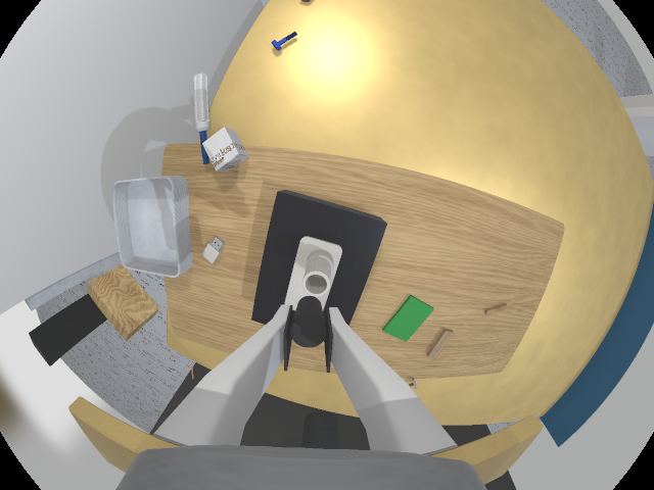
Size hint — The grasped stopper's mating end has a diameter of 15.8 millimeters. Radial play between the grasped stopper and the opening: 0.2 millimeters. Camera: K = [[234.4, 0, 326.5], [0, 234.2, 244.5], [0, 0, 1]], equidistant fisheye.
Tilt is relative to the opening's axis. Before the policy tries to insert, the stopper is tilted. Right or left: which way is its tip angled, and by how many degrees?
Left, 4 degrees
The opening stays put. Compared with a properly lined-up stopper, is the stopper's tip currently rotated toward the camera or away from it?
The tip is rotated 8° away from the camera.
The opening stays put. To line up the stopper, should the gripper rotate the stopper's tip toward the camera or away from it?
Rotate the tip 8° toward the camera.
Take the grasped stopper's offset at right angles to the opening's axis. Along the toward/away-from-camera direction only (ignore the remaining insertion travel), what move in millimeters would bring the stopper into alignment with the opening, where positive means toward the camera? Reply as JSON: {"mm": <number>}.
{"mm": -3.2}
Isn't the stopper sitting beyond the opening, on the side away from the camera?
No
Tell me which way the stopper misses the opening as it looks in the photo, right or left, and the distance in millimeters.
Left, 1.5 millimeters
